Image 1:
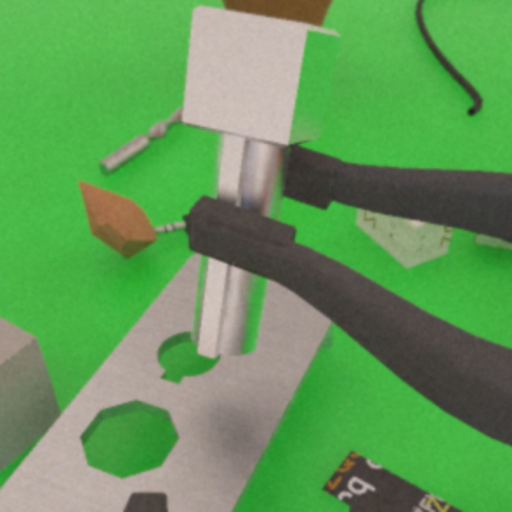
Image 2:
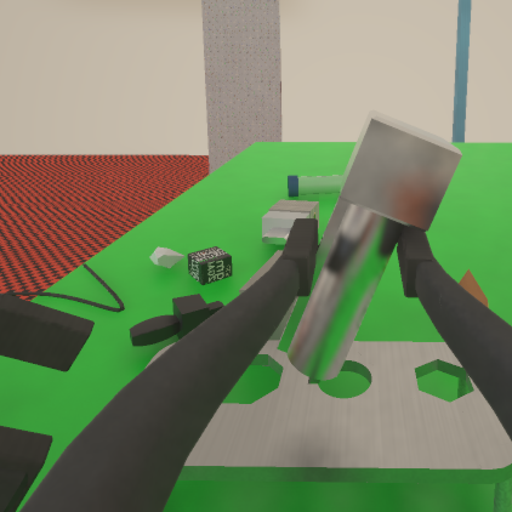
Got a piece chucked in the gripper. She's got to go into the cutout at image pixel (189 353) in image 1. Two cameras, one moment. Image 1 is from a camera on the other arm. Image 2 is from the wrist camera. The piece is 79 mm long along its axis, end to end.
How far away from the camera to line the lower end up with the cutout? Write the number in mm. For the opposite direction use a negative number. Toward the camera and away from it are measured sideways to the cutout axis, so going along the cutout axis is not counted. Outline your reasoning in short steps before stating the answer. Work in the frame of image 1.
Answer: Image 1: lower end at [224, 340], cutout at [189, 353]
Image 2: lower end at [314, 357], cutout at [344, 378]
Let g be the gap along the axis, d the offset away from image 1's camera, and s the offset to the right in image 1
s ≈ 10.7 mm
In image 1 it looks 2.6 mm out along the axis: 0.71 g + 0.71 d - 0.03 s = 2.6
In image 2 it looks -9.6 mm across the axis (right is positive): 0.89 d + 0.46 s = -9.6
Solving: g = 20.4 mm, d = -16.3 mm
Final answer: 16.3
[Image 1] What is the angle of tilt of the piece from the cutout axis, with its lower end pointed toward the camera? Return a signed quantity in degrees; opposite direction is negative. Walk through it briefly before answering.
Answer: If it were straight, the piece would be seen about 46° from end-on
It's seen about 66° from end-on
Its rear end leans 66 - 46 = 20° away from the camera, so its lower end points toward the camera
Final answer: 20
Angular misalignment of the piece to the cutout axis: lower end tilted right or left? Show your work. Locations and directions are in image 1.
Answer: Lower end at [224, 340]
50 mm back along its center line: [251, 153]
If it were straight, that would be at [218, 177]
The difference has a component of 38.7 px right
At about 4.32 px/mm, that's 38.7 / 4.32 = 9.0 mm
Its rear end leans asin(9.0 / 50) = 10° that way, so its lower end points left
Final answer: Left
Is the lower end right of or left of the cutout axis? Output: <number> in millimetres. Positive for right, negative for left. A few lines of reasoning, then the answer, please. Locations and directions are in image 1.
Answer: Lower end at [224, 340], cutout at [189, 353]
Gap along the axis ≈ 20.4 mm
Pushed straight in, it lands at [226, 389]
Its miss has a component of 35.0 px right
Scale that way ≈ 3.28 px/mm
Offset = 35.0 / 3.28 = 10.7 mm
Final answer: 10.7
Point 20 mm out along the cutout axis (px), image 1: [184, 304]
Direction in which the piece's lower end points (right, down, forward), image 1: [-0.15, 0.88, 0.46]
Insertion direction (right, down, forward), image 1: [-0.01, 0.68, 0.74]
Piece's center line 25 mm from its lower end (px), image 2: [343, 289]
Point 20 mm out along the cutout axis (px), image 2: [344, 327]
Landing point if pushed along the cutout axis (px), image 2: [314, 414]
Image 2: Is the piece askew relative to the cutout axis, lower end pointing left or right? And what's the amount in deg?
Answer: 21° left
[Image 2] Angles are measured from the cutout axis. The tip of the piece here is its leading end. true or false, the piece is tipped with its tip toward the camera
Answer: false
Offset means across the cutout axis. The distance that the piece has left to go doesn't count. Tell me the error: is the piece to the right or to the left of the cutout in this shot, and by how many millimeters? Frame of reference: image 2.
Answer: To the left, 10.2 millimeters
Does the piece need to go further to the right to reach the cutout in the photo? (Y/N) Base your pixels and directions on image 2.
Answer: Y
